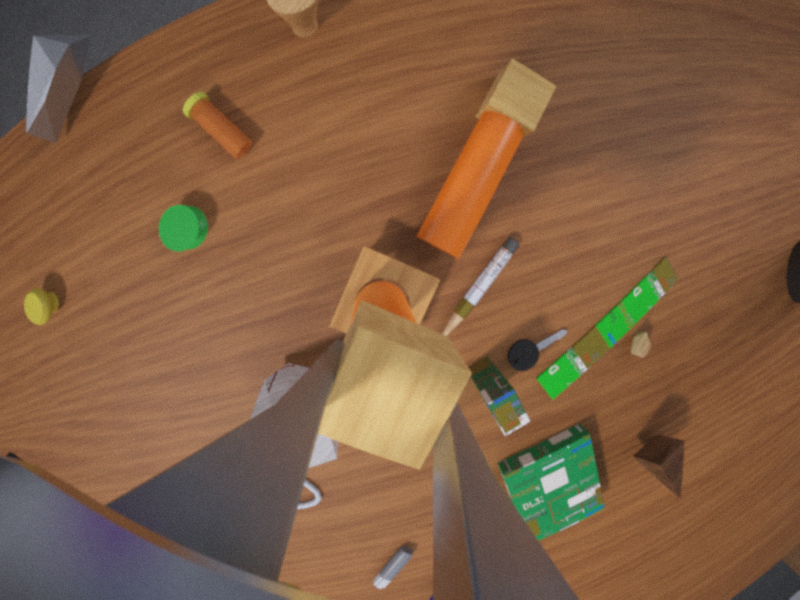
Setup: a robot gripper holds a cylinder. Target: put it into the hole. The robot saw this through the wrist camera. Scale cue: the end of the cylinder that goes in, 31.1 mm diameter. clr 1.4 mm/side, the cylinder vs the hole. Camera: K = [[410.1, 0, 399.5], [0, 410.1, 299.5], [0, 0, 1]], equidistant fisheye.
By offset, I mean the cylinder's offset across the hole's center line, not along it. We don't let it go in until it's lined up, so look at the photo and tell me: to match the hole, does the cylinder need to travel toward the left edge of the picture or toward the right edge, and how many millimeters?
Toward the right edge, 1.0 mm
